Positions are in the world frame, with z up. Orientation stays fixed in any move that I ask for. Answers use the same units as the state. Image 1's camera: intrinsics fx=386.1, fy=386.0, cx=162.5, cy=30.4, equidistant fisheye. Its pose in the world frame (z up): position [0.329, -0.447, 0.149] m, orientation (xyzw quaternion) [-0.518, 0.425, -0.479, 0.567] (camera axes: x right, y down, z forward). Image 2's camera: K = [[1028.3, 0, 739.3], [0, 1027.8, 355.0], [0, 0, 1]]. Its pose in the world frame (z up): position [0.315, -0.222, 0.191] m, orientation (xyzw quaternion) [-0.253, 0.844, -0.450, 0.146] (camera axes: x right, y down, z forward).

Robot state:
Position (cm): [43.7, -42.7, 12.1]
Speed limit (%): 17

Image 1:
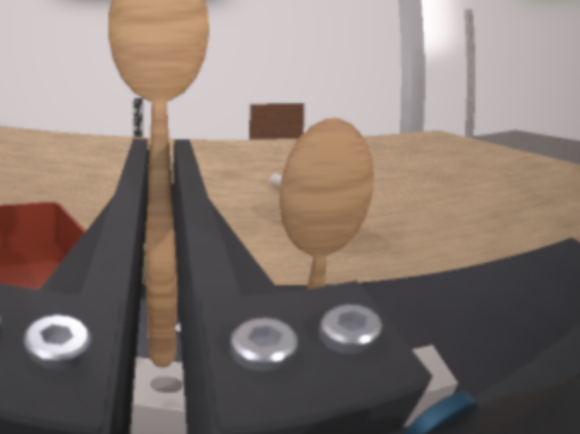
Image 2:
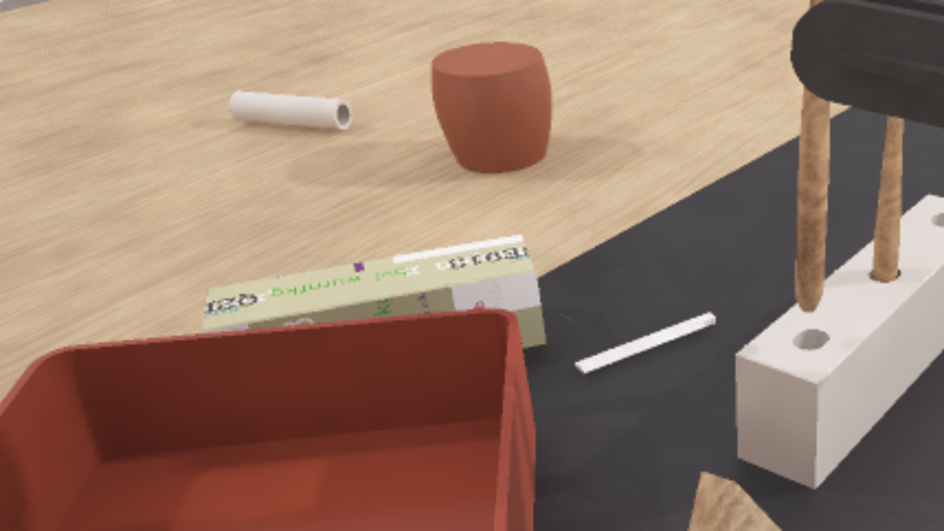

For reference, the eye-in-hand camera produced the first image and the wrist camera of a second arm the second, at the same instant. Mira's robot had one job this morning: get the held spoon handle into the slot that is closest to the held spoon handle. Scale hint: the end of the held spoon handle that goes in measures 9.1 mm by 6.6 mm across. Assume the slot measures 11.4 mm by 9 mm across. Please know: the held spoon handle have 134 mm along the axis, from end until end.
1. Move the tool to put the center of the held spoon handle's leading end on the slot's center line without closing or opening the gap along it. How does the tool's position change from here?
[0.0, -0.2, 0.0]
